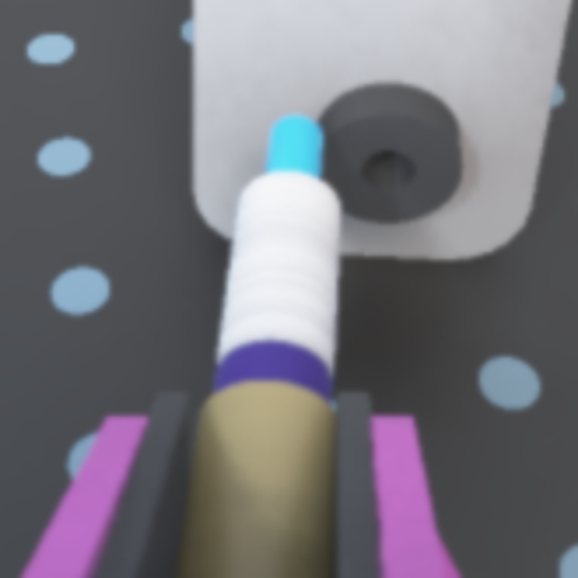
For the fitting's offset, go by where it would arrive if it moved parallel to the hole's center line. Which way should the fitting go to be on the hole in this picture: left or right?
right
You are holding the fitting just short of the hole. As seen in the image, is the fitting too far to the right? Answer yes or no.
No
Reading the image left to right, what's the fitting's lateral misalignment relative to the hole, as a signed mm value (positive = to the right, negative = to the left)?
-8 mm
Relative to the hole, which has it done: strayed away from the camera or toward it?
toward
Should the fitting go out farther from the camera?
Yes
